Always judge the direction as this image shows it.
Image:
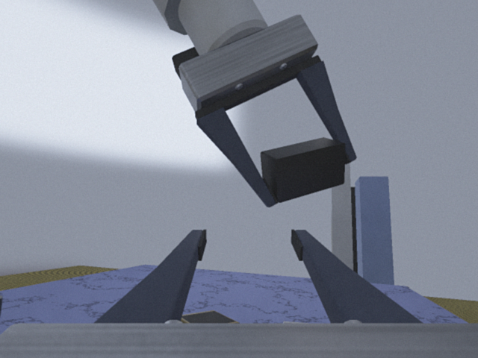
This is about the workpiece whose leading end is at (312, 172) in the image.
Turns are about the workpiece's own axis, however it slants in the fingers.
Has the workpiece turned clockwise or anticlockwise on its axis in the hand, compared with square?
Clockwise

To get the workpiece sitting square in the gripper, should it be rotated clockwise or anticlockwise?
Anticlockwise
